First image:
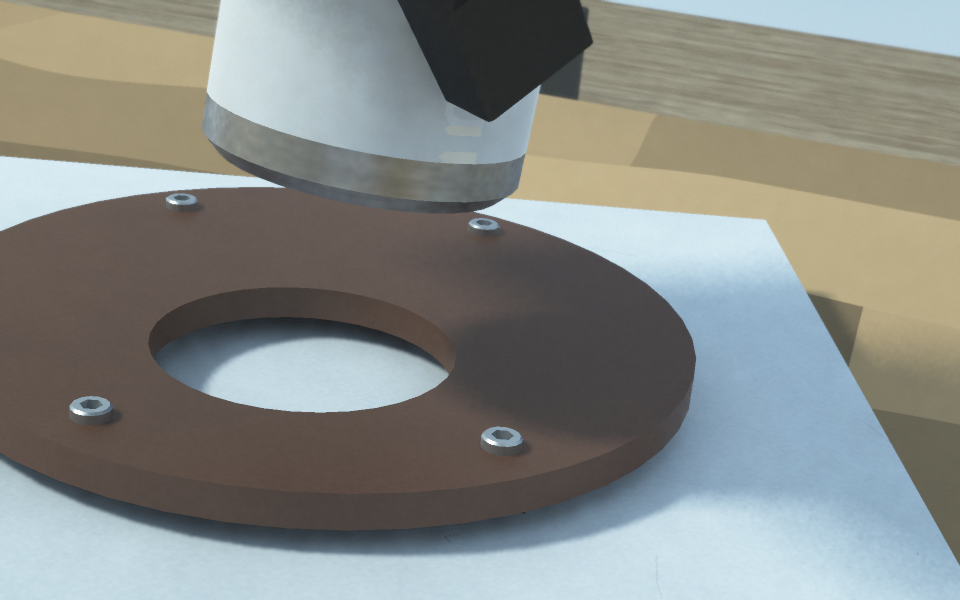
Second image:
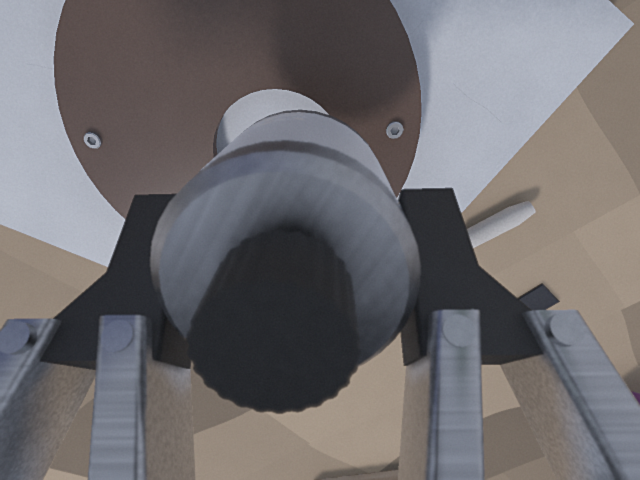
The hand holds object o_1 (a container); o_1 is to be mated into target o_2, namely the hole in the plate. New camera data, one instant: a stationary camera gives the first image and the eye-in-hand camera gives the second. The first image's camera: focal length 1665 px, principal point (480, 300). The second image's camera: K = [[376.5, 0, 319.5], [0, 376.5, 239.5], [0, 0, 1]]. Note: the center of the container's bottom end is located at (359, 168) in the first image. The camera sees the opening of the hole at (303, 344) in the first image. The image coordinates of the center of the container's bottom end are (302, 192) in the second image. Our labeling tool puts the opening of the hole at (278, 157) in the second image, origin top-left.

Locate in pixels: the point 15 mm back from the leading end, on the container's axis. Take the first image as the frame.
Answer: (381, 46)

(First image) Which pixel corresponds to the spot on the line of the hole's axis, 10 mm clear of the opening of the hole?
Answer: (308, 273)

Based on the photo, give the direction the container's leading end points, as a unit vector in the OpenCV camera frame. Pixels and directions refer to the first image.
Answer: [-0.20, 0.94, 0.29]

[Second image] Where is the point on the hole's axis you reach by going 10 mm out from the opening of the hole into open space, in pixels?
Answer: (275, 171)

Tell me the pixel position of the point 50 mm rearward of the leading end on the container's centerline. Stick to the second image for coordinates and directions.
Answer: (278, 323)

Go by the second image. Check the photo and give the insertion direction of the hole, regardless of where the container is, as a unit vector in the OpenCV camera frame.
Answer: [0.01, -0.55, 0.83]

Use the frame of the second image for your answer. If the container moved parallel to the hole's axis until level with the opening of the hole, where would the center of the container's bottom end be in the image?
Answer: (305, 152)

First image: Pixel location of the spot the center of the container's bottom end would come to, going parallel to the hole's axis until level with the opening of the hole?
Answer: (344, 368)

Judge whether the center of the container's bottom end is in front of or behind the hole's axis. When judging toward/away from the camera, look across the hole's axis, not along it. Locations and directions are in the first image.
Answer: in front

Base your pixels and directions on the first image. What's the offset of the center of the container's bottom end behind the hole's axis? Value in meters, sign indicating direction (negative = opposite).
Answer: -0.0065

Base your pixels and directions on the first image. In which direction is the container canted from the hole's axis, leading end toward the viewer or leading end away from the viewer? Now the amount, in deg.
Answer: toward, 4°

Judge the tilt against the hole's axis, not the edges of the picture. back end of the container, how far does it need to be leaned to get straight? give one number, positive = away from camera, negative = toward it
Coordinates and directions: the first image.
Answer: -4°
